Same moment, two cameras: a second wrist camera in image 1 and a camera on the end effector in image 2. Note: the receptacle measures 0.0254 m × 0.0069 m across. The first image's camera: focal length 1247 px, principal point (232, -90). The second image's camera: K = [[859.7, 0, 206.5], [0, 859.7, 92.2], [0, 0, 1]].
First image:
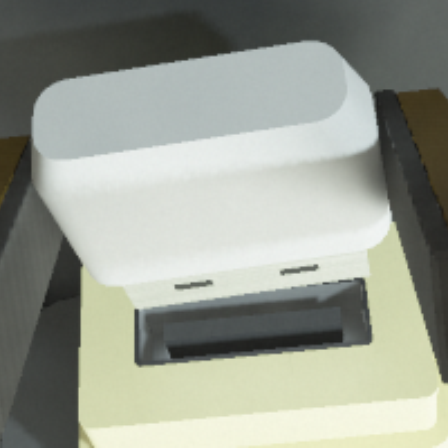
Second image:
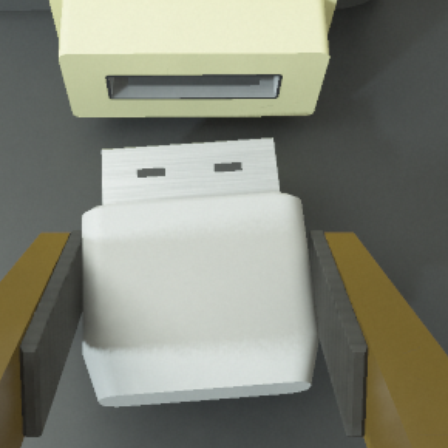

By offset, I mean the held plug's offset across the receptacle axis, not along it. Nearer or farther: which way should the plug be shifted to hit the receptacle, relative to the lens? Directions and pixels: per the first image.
Nearer
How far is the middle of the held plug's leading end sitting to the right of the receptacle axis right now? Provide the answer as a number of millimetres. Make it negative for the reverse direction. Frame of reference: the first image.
+1
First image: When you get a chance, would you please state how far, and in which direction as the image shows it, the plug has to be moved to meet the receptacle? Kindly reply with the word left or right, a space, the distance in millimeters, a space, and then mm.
left 1 mm
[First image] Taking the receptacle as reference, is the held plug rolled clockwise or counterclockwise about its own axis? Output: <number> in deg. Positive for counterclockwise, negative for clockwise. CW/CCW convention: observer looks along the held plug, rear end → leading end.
+1
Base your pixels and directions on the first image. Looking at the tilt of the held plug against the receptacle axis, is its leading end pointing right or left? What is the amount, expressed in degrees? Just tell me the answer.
Right, 3 deg
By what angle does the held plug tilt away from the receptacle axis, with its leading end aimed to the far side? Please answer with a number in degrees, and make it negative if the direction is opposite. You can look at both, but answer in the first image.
+1
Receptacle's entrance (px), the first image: (251, 321)
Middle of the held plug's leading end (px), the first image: (250, 264)
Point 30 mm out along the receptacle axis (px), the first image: (219, 192)
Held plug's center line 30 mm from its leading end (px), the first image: (197, 126)
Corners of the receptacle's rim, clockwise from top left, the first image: (139, 302), (360, 280), (368, 340), (139, 362)
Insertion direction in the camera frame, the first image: [0.11, 0.65, 0.75]
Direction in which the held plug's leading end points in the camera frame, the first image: [0.17, 0.62, 0.76]
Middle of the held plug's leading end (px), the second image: (188, 152)
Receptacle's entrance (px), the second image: (194, 87)
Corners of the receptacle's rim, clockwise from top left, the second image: (108, 76), (279, 75), (275, 97), (112, 98)
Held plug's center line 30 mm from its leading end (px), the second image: (202, 357)
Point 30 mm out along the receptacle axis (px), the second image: (196, 281)
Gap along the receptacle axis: 10 mm
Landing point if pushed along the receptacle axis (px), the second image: (187, 93)
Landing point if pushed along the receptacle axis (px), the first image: (258, 302)
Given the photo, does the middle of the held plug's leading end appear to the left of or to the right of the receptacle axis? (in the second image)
Left
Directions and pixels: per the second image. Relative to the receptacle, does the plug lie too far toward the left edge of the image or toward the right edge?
It lies too far toward the left edge.
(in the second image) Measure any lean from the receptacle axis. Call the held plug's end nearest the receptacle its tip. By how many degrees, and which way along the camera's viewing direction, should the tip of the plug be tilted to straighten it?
2° toward the camera
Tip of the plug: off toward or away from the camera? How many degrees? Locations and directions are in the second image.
Away, 2°
